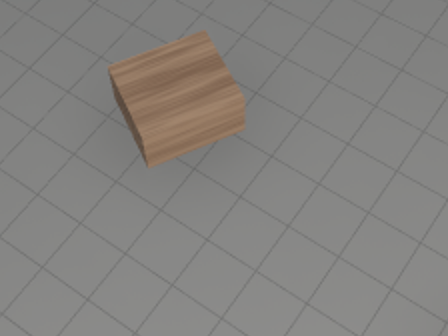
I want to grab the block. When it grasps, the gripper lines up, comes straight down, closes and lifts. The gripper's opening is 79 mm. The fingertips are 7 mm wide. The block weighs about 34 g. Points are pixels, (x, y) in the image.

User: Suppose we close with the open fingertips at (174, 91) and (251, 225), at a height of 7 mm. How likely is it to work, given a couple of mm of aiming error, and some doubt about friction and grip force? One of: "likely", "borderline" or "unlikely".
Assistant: unlikely
